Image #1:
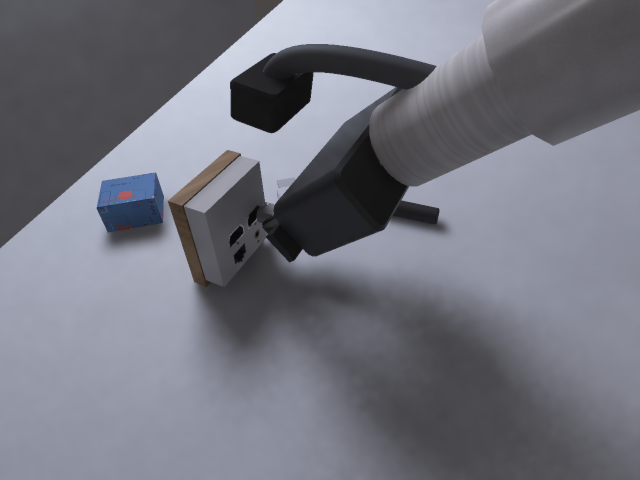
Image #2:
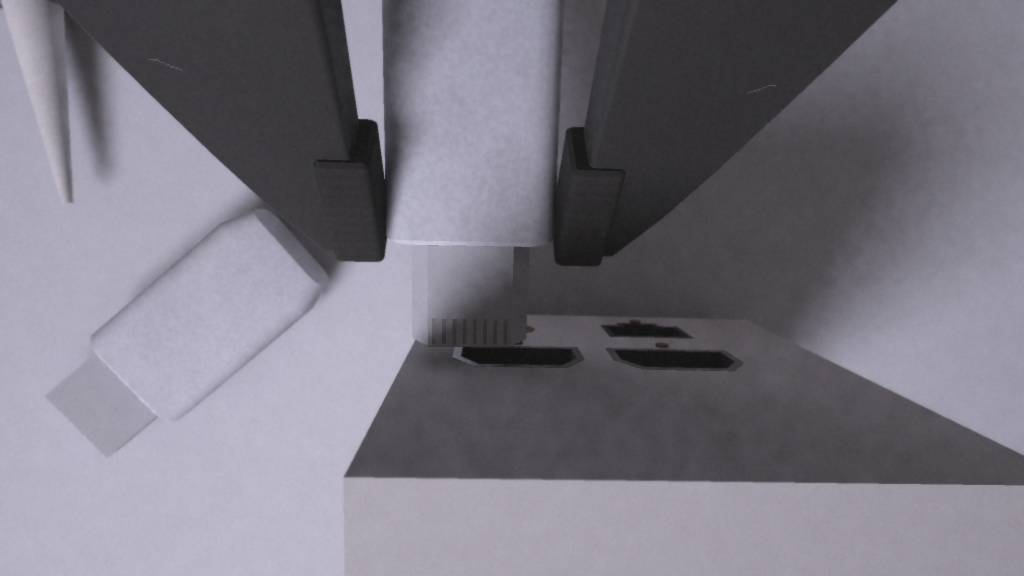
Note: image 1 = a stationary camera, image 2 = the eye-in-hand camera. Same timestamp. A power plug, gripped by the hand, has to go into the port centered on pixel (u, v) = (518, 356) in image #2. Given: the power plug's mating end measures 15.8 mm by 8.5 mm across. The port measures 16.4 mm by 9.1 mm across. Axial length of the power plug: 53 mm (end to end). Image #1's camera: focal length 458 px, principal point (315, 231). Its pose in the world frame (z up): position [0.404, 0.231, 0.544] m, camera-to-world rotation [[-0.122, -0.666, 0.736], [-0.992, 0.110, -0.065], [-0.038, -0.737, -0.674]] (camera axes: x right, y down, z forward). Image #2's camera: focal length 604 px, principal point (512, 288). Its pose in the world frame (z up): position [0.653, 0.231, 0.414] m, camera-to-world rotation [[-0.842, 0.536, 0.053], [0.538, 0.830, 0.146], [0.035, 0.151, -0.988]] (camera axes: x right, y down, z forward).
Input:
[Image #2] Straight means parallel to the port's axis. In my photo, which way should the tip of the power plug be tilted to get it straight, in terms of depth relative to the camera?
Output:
Toward the camera

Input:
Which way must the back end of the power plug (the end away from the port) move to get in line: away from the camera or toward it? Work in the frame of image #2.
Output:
Away from the camera

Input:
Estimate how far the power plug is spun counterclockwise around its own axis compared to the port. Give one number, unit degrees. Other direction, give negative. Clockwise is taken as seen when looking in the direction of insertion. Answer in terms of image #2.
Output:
1.8
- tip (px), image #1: (262, 210)
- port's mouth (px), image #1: (254, 216)
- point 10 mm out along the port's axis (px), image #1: (265, 219)
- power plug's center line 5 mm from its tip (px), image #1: (267, 212)
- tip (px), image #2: (469, 338)
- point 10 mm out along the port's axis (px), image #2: (520, 286)
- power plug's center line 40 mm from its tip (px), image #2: (473, 34)
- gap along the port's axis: 3 mm
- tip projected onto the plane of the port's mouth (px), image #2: (469, 356)
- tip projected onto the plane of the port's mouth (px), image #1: (259, 209)

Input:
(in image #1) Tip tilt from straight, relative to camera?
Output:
3.0° away from the camera.
